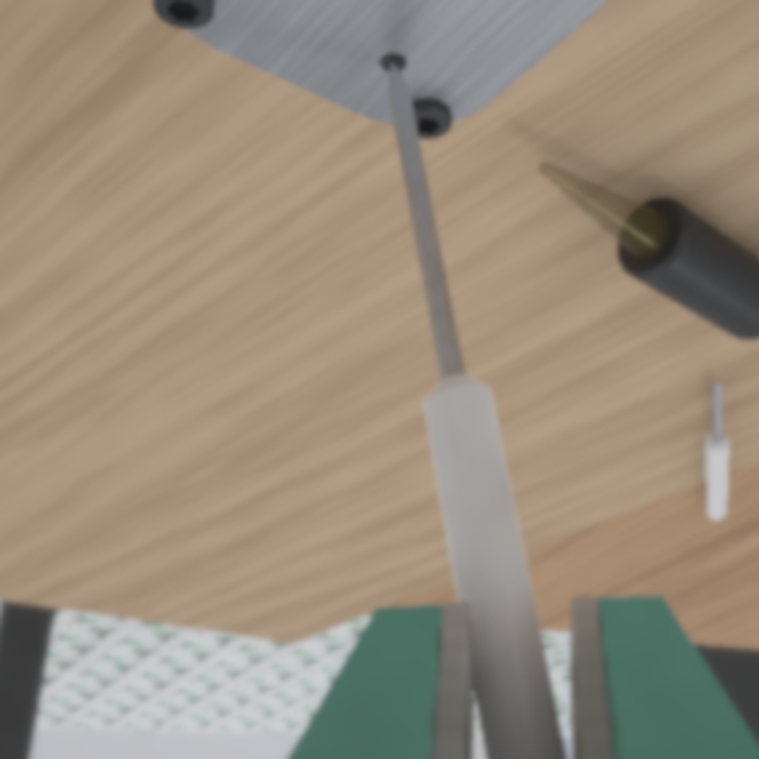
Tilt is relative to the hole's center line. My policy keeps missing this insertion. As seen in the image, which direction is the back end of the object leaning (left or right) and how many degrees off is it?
Right, 9 degrees
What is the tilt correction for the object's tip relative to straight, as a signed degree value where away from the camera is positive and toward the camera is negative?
+9°
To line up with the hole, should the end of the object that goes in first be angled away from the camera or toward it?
away
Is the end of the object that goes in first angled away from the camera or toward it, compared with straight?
toward
